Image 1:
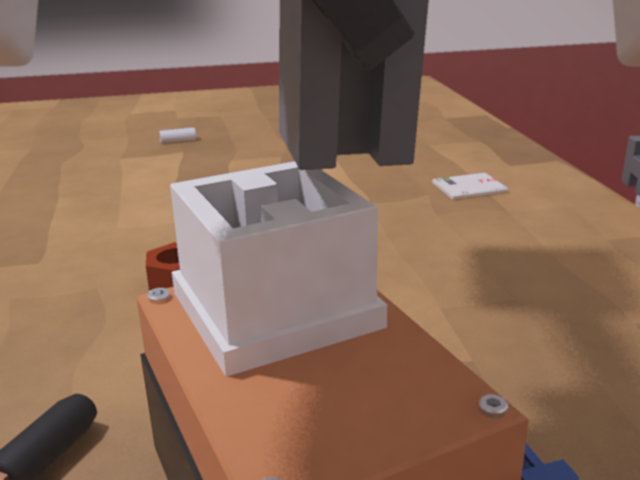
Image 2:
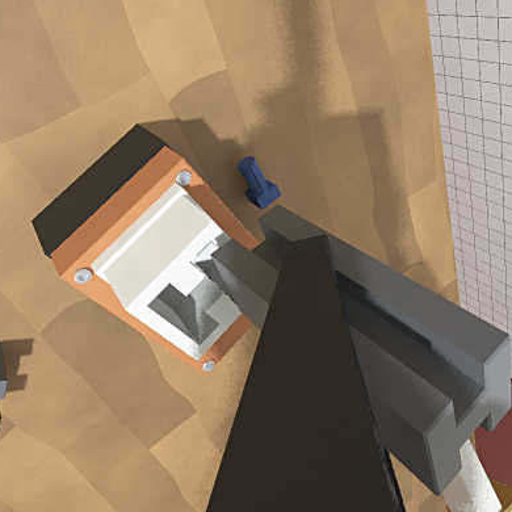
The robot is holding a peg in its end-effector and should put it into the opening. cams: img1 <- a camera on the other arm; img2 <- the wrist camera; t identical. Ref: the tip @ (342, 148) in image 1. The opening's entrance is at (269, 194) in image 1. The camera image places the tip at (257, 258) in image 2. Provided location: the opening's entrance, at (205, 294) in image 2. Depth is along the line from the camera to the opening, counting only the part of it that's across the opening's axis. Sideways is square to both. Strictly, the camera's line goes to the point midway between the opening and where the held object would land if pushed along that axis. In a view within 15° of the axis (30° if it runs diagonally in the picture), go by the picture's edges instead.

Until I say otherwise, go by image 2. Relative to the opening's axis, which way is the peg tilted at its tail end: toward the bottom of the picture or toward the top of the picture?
Up

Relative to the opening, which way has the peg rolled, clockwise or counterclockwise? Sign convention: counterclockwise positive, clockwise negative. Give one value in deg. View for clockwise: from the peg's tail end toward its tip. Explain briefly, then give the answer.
Across its tip, its midline runs from (226, 282) to (287, 234)
Matched to the opening, that would run from (230, 288) to (283, 228)
So it's rolled about 14° clockwise
Answer: -14

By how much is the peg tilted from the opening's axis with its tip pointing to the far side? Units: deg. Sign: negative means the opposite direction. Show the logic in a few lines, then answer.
If it were straight, the peg would be seen about 42° from end-on
It's seen about 45° from end-on
Its tail end leans 45 - 42 = 3° to the far side, so its tip points to the near side
Answer: -3
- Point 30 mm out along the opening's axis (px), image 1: (262, 78)
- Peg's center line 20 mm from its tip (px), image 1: (346, 74)
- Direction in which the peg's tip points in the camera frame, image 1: [-0.03, 0.90, 0.43]
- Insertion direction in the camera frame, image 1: [0.02, 0.91, 0.42]
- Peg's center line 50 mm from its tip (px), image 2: (359, 333)
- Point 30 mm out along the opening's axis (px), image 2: (246, 341)
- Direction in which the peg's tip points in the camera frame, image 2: [-0.59, -0.32, 0.74]
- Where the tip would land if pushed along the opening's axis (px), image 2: (246, 248)
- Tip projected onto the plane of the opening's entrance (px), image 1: (342, 178)

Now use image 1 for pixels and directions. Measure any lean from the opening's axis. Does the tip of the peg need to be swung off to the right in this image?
Yes.

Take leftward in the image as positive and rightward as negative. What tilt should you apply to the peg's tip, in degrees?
-3°

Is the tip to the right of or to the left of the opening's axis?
Right

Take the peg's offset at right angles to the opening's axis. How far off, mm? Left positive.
-19.6 mm
